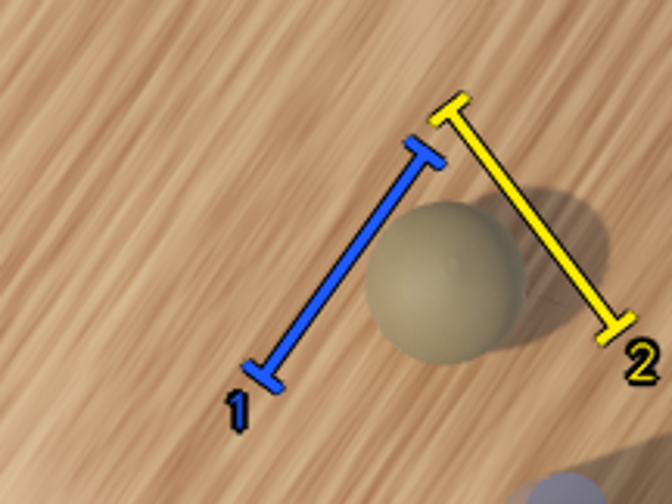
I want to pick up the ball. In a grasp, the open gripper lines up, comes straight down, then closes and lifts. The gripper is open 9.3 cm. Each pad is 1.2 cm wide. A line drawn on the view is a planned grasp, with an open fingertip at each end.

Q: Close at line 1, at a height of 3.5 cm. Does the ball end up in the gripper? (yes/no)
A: no
